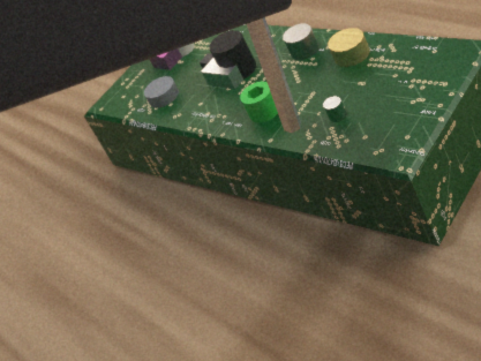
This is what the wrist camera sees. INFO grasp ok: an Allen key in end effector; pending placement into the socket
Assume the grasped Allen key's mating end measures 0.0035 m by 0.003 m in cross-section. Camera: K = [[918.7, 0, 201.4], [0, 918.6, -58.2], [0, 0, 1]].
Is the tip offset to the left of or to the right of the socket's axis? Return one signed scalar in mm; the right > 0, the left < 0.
+3.5
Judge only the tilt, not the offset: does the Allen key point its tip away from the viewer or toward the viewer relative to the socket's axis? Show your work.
Tip at (292, 127)
20 mm back along its center line: (263, 44)
If it were straight, that would be at (251, 41)
The difference has a component of 6.7 px toward the viewer
At about 2.98 px/mm, that's 6.7 / 2.98 = 2.2 mm
Its upper end leans asin(2.2 / 20) = 6° that way, so its tip points away from the viewer
Answer: Away
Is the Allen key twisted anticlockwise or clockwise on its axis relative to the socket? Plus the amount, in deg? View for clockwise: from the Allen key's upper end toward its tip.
Unclear from this view: somewhere between 14° clockwise and 14° anticlockwise. A closer look or another angle would help.
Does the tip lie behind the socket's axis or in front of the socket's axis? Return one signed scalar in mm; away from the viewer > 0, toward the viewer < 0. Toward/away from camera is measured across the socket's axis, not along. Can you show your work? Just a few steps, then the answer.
Tip at (292, 127), socket at (255, 92)
Gap along the axis ≈ 1.4 mm
Pushed straight in, it lands at (295, 132)
Its miss has a component of 53.9 px toward the viewer
Scale that way ≈ 3.04 px/mm
Offset = 53.9 / 3.04 = 17.7 mm
Answer: -17.7
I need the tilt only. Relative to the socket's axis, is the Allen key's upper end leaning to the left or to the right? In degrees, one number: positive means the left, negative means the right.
-5
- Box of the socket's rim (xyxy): [247, 86, 263, 98]
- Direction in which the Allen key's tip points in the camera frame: [0.30, 0.81, 0.50]
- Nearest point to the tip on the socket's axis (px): (252, 87)
